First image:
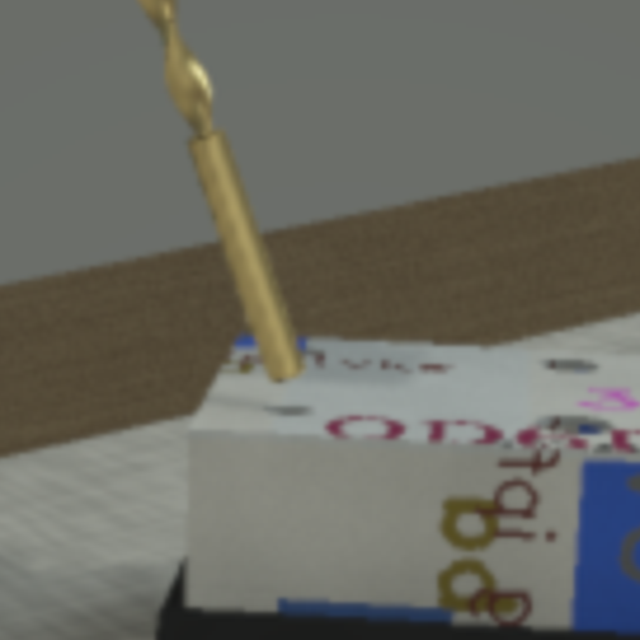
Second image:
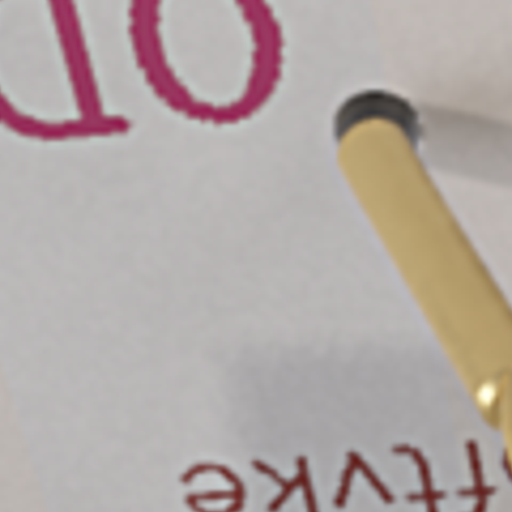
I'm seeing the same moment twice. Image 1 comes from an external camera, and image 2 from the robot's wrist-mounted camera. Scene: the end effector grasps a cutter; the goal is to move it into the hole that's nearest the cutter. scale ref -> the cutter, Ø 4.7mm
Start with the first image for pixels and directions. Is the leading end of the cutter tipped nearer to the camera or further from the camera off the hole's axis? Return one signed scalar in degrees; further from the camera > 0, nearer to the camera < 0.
-3

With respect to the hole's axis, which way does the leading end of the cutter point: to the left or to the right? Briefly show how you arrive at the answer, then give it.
Leading end at [288, 377]
30 mm back along its center line: [203, 132]
If it were straight, that would be at [296, 119]
The difference has a component of 92.7 px to the left
At about 8.78 px/mm, that's 92.7 / 8.78 = 10.6 mm
Its back end leans asin(10.6 / 30) = 21° that way, so its leading end points to the right
=> Right
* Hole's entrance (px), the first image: [288, 409]
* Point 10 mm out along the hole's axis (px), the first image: [291, 326]
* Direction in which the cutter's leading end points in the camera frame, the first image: [0.32, 0.91, 0.26]
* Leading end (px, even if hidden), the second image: [370, 150]
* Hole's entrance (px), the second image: [378, 129]
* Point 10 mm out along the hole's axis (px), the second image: [365, 212]
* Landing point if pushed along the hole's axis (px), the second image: [376, 117]
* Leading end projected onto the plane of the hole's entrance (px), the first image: [287, 411]

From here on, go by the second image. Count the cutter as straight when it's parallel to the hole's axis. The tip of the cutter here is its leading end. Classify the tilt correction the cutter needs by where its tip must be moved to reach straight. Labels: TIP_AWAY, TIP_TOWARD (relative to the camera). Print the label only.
TIP_TOWARD

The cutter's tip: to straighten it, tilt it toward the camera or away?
Toward, by 5°.
